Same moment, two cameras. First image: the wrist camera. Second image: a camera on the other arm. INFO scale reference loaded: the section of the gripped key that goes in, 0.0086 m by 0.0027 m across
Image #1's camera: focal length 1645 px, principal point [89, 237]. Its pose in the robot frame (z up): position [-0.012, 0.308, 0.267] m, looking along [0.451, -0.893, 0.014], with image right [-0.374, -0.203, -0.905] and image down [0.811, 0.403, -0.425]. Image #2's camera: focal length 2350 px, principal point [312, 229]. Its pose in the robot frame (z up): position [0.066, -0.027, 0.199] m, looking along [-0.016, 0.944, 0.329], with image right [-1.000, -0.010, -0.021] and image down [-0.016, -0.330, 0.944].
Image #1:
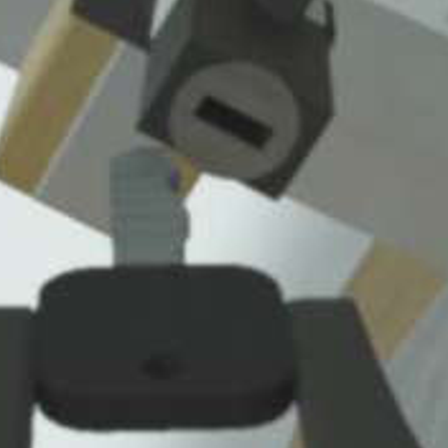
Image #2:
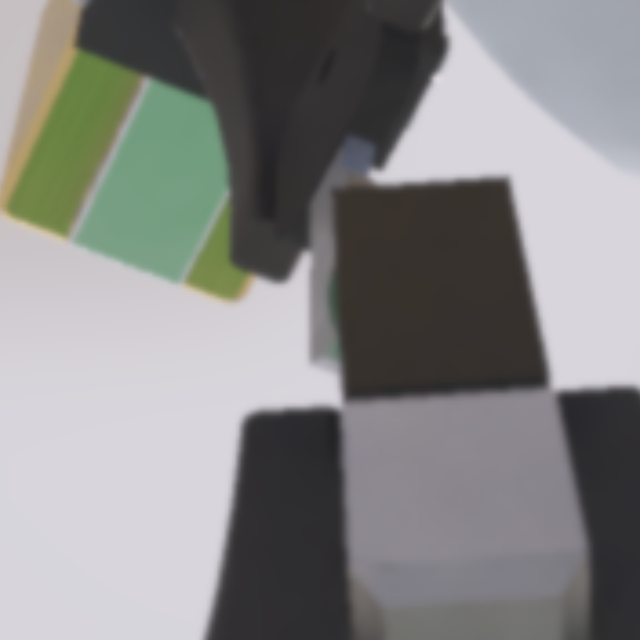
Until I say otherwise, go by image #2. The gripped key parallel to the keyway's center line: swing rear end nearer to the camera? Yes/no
no
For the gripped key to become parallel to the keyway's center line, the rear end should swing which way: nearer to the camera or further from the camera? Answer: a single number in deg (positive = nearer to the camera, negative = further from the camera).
-5
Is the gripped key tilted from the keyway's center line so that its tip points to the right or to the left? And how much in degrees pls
2° left
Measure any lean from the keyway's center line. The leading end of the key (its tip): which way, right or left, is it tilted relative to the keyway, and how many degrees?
Left, 2°
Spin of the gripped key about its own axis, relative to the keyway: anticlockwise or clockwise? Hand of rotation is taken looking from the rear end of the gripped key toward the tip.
anticlockwise
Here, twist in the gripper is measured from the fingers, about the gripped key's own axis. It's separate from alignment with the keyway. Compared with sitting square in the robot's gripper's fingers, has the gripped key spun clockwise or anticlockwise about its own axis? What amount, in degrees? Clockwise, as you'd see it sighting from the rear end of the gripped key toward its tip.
0°
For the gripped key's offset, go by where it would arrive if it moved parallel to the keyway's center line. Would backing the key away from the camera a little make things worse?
Yes
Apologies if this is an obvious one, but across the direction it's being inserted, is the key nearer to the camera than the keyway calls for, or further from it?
further
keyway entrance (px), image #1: [234, 122]
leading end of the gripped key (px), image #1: [147, 157]
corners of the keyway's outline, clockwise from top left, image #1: [205, 93], [276, 129], [262, 151], [192, 115]
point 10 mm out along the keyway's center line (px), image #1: [232, 158]
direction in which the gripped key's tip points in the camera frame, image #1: [0.00, -0.47, 0.88]
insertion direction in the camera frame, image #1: [0.09, -0.46, 0.89]
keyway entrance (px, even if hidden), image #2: [426, 296]
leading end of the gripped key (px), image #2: [347, 350]
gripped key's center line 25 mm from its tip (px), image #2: [346, 185]
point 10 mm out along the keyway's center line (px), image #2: [419, 236]
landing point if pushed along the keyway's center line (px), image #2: [349, 389]
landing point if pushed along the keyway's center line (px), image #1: [150, 136]
